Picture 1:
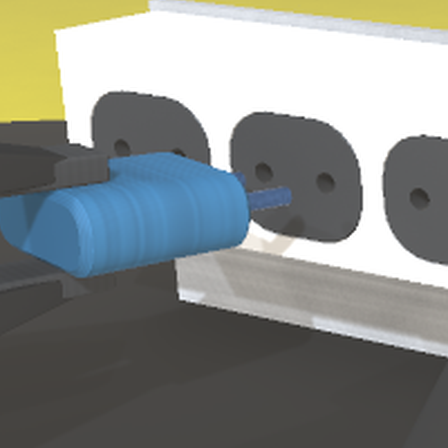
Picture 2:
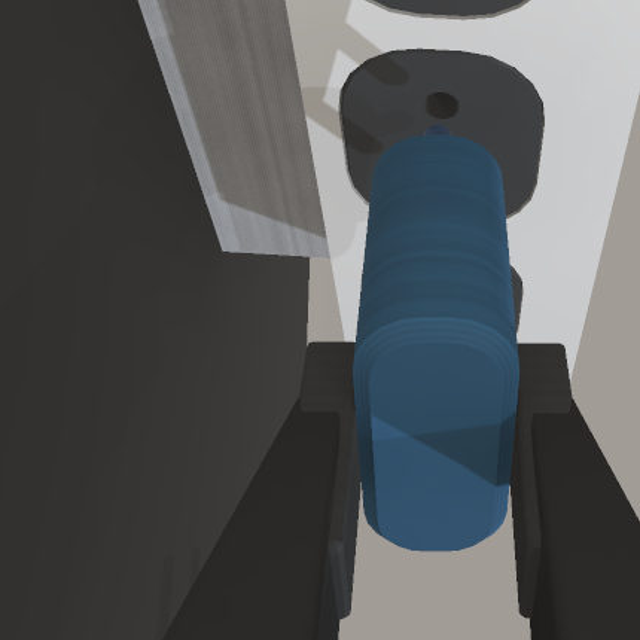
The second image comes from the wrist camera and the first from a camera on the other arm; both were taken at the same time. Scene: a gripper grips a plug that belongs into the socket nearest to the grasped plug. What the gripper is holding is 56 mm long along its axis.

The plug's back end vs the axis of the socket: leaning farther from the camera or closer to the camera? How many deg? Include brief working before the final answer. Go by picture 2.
If it were straight, the plug would be seen about 49° from end-on
It's seen about 33° from end-on
Its back end leans 49 - 33 = 16° closer to the camera, so its tip points farther from the camera
Answer: 16° closer

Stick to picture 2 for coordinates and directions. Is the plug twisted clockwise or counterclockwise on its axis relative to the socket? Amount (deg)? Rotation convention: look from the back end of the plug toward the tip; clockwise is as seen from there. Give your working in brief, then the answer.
Across its tip, its midline runs from (424, 189) to (450, 189)
Matched to the socket, that would run from (424, 189) to (450, 189)
So it's rolled about 0°
Answer: 0°

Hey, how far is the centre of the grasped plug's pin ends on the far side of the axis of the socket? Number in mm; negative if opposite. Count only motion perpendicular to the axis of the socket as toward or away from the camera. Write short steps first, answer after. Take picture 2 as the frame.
Picture 2: tip at (437, 189), socket at (441, 148)
Picture 1: tip at (264, 187), socket at (294, 178)
Let g be the gap along the axis, d the offset away from picture 2's camera, and s the offset to the right in picture 2
s ≈ 0.0 mm
In picture 2 it looks 6.4 mm out along the axis: 0.73 g + 0.69 d = 6.4
In picture 1 it looks 7.4 mm out along the axis: 0.67 g - 0.65 d - 0.37 s = 7.4
Solving: g = 9.9 mm, d = -1.2 mm
Answer: -1.2
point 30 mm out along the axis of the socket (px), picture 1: (212, 211)
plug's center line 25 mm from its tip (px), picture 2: (436, 287)
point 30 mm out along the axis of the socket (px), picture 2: (426, 297)
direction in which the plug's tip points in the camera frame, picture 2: [-0.02, -0.68, 0.73]
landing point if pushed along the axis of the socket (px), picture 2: (441, 143)
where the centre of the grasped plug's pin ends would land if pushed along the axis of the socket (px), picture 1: (290, 177)
